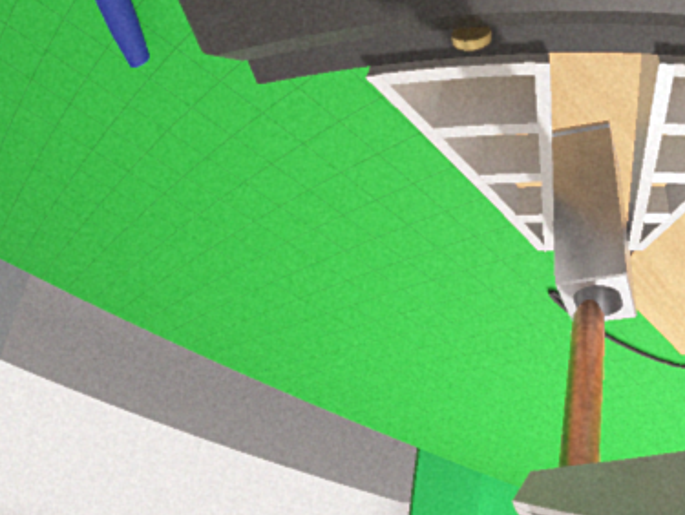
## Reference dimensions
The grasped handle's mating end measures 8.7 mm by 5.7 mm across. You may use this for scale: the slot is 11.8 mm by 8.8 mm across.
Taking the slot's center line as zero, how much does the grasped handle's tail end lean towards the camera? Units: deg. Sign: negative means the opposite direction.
22
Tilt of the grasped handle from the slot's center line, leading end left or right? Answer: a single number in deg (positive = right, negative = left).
4
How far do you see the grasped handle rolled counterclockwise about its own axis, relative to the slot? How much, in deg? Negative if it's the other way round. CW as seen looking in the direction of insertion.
-9
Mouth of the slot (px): [598, 301]
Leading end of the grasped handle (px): [589, 310]
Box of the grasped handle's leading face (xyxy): [580, 299, 599, 321]
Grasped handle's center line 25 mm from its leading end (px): [582, 416]
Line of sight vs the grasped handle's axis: 40 degrees
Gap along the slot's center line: 1.4 mm
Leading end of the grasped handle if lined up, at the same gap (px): [599, 308]
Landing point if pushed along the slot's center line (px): [589, 303]
